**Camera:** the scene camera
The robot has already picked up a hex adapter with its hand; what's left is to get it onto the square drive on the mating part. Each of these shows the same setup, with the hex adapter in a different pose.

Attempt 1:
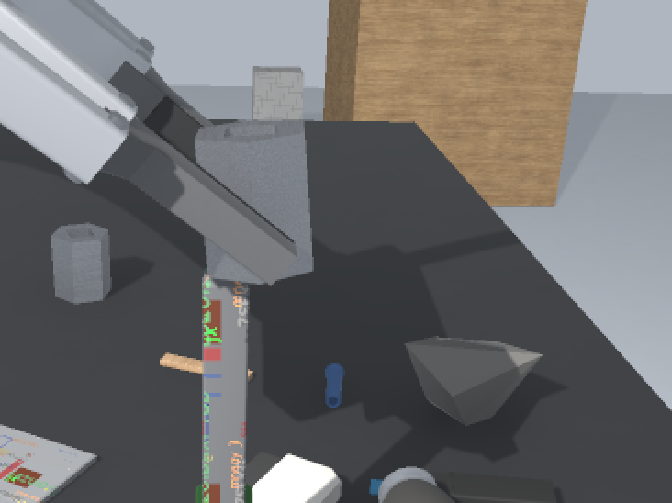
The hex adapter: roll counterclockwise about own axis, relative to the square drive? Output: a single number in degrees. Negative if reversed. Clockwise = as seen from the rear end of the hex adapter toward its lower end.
-3

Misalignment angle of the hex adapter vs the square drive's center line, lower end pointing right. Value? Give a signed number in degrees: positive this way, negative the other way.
6

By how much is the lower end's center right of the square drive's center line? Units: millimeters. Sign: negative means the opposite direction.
10

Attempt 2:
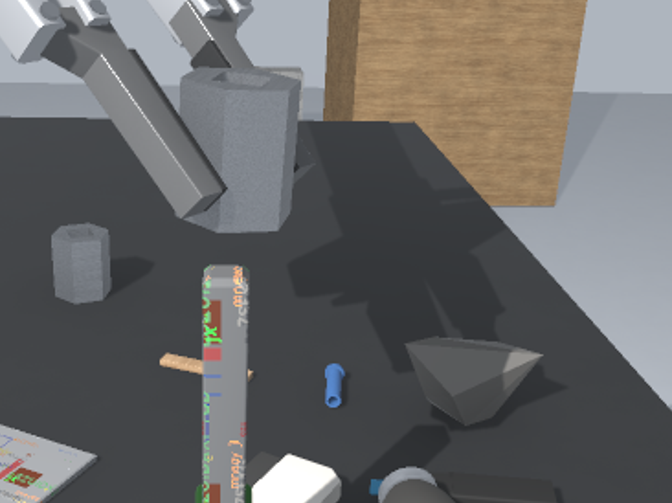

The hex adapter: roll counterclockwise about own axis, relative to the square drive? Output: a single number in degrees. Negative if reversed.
-15

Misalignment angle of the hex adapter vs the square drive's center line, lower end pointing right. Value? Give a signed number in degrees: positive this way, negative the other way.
-3

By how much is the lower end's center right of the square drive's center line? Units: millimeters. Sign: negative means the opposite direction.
2

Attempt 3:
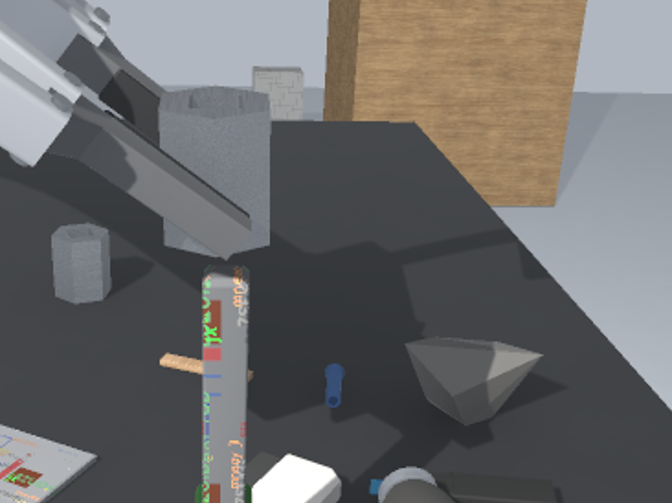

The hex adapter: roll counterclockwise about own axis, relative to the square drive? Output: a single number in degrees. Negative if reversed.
0

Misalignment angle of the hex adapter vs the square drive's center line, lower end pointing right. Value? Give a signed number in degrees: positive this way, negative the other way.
1

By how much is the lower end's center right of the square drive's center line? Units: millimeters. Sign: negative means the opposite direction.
-2

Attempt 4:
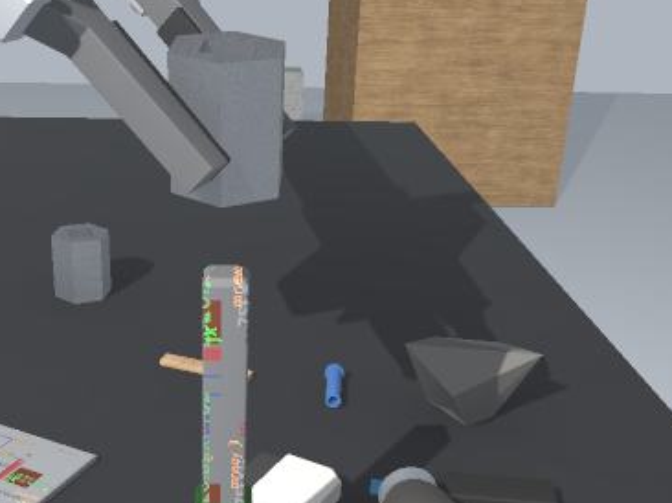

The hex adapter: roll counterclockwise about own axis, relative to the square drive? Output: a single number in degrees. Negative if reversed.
-6

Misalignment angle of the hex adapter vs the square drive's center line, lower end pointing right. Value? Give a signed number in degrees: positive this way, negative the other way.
0

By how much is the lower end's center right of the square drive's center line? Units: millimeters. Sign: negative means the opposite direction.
0
